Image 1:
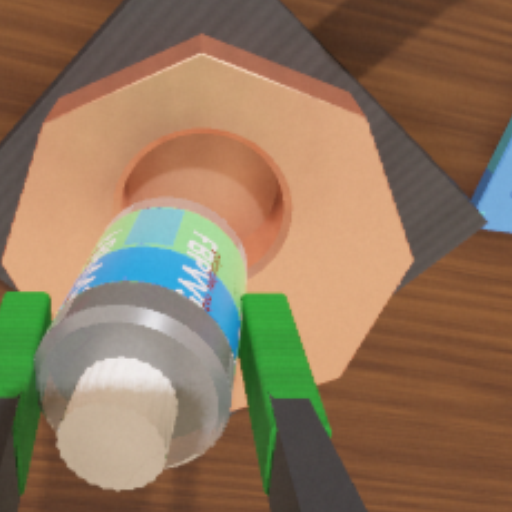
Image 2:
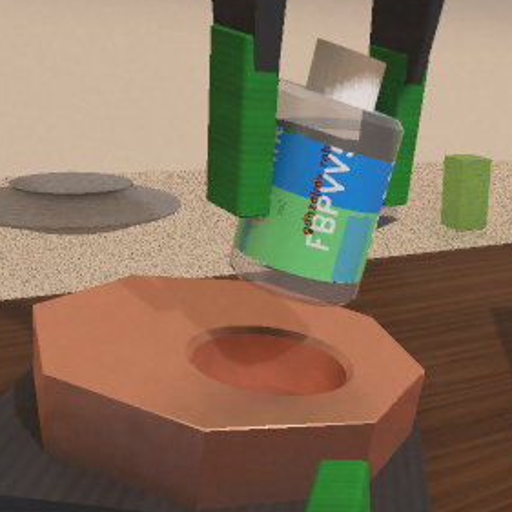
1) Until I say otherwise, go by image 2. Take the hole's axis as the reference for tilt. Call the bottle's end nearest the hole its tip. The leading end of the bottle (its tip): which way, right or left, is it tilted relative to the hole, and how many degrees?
Left, 6°
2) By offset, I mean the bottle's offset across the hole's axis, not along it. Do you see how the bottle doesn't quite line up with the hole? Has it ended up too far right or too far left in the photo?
It's ended up too far right.
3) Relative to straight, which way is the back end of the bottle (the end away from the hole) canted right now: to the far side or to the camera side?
Far side
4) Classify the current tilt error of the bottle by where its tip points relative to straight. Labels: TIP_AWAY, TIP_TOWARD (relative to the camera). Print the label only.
TIP_TOWARD
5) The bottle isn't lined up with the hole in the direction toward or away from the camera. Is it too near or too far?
Too far
